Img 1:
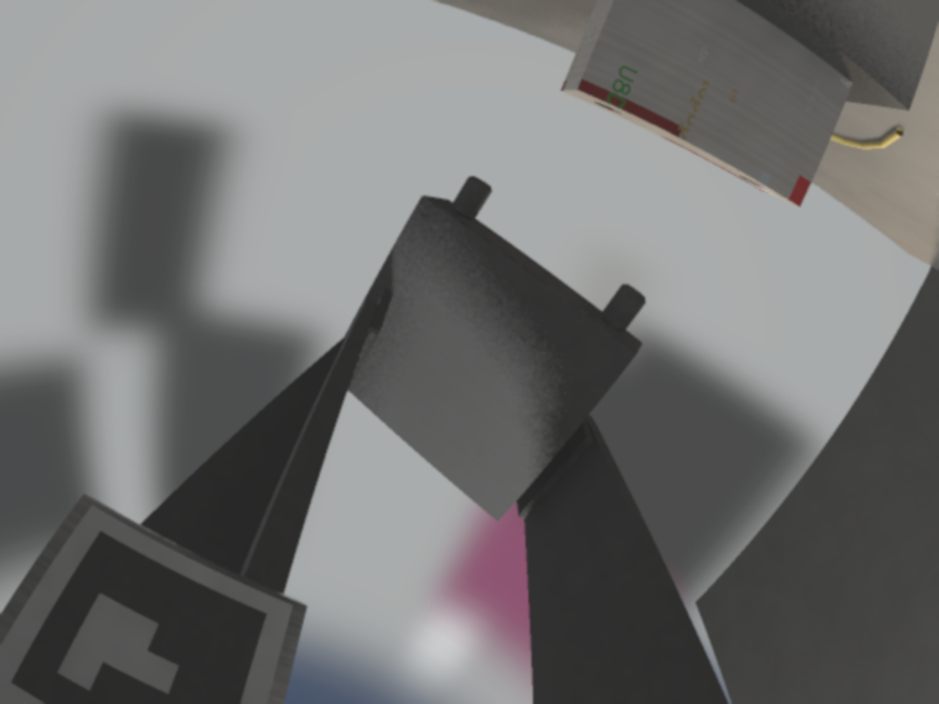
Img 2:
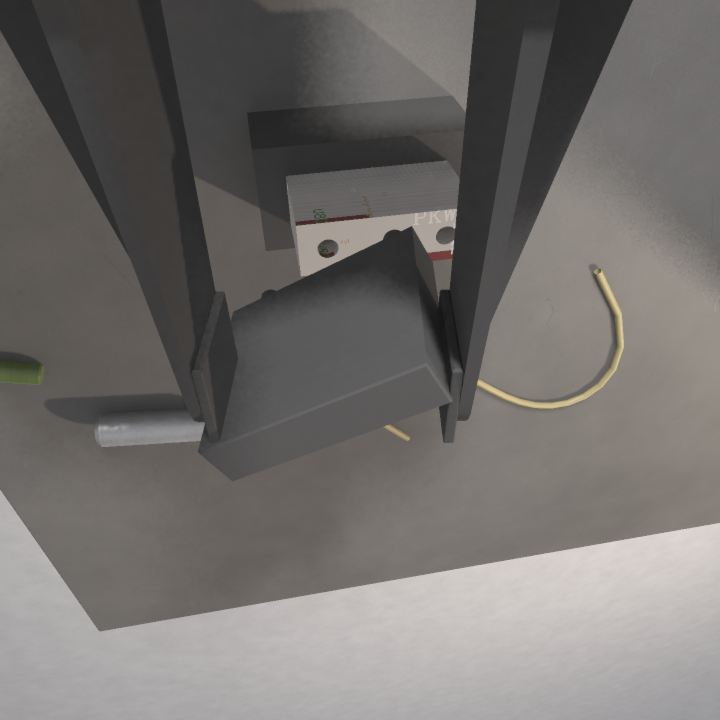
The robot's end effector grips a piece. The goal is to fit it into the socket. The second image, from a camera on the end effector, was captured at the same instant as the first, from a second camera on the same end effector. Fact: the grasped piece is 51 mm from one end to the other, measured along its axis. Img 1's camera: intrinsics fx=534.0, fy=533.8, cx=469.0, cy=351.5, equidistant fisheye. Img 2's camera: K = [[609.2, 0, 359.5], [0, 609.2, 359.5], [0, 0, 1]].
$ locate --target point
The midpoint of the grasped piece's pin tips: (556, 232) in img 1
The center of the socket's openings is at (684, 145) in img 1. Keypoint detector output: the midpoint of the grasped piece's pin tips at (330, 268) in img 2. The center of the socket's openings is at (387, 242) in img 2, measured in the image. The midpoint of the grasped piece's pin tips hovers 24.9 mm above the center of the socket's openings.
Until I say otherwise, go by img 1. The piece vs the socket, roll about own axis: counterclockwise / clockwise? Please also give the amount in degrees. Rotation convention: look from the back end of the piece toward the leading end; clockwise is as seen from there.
Counterclockwise, 29 deg

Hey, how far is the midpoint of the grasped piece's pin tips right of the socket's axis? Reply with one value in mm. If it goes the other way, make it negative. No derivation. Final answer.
-15.3

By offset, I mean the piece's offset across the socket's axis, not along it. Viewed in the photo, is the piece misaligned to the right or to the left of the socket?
Left

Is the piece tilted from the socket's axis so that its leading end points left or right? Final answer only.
Right

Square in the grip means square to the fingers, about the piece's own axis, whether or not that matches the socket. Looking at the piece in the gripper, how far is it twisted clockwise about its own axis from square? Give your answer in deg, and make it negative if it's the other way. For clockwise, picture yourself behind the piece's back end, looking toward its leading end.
-29

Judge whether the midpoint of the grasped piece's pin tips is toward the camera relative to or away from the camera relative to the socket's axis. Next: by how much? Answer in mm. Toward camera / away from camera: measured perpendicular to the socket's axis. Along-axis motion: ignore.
Toward, 16.3 mm

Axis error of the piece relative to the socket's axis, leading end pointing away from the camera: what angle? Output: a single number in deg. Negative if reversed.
4

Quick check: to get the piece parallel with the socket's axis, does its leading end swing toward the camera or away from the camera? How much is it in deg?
Toward, 4 deg
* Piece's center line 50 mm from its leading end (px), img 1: (421, 434)
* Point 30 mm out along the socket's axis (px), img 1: (624, 276)
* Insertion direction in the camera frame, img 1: [0.34, -0.84, -0.43]
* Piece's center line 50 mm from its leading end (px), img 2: (319, 426)
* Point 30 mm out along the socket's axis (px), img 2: (413, 306)
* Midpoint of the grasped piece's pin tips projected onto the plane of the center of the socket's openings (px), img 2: (317, 216)
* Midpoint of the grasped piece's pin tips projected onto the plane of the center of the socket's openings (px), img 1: (611, 103)

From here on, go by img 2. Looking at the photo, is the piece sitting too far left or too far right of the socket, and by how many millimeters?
Too far left, 16.4 mm
